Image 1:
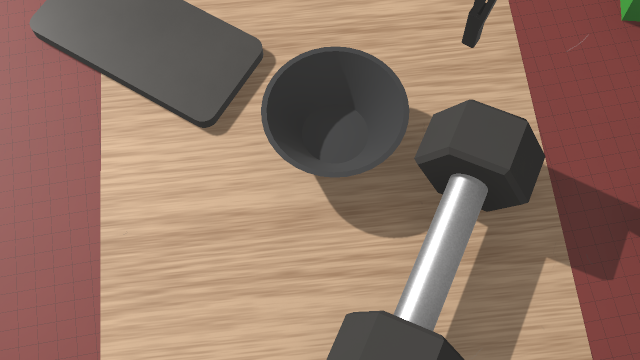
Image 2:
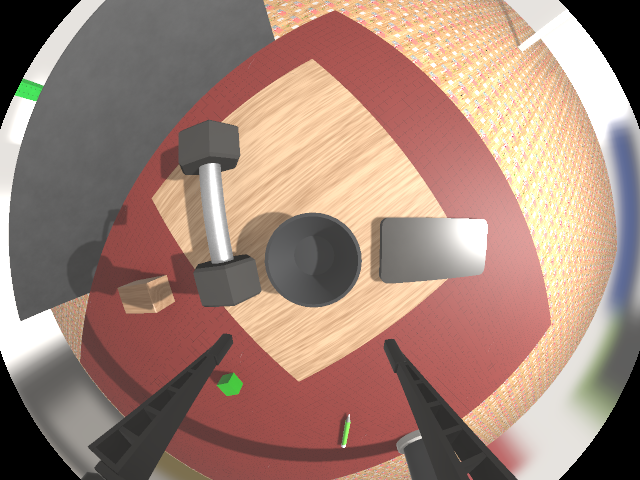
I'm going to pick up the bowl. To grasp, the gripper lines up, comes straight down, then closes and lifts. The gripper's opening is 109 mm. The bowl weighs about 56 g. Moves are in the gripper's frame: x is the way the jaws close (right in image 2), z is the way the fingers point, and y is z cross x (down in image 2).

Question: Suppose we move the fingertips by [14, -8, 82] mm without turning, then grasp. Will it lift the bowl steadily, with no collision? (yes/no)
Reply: no
